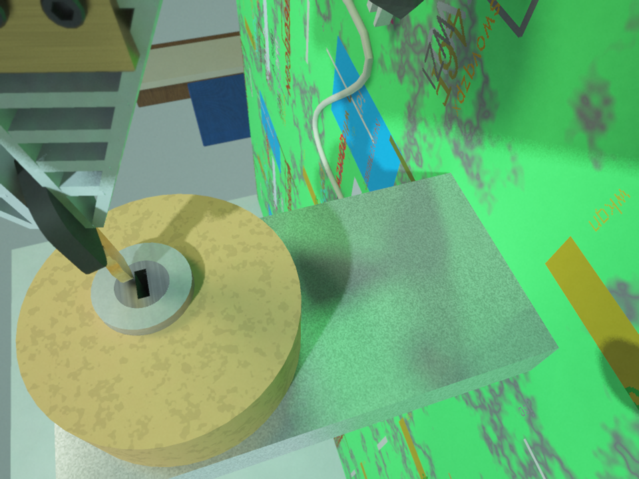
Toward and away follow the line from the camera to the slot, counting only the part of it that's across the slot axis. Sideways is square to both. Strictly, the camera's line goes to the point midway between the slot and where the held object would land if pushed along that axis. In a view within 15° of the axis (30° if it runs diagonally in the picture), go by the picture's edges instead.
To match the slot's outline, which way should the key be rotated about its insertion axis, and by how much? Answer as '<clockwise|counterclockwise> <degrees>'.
clockwise 10

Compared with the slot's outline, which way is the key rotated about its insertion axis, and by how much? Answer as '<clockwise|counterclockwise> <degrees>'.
counterclockwise 10

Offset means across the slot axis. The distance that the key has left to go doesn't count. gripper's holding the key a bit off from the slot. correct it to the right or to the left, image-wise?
to the right

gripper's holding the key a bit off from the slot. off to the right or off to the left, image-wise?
to the left

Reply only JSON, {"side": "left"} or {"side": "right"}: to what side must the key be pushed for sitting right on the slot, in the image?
{"side": "right"}

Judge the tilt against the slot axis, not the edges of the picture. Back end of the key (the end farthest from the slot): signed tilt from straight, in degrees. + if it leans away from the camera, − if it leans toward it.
-2°

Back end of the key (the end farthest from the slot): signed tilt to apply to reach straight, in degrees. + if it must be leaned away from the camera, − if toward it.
2°

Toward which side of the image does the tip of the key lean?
Right

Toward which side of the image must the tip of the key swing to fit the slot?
Left

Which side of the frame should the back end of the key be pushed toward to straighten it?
Right

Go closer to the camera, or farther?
Closer.

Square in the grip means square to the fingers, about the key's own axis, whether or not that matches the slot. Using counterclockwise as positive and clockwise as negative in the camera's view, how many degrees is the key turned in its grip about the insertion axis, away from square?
+27°

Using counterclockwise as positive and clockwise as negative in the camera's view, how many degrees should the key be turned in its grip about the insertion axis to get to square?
-27°
